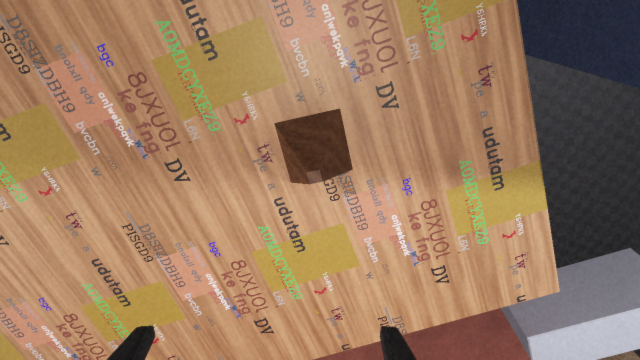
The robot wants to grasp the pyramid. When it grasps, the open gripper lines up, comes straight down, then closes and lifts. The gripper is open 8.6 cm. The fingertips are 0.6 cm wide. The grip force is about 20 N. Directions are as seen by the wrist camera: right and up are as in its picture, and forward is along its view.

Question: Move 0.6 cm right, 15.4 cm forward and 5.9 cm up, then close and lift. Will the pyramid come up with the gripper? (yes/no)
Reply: no

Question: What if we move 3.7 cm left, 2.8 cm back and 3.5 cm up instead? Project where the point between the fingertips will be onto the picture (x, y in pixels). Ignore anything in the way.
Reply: (139, 252)

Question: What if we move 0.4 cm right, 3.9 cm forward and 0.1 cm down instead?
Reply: (286, 302)
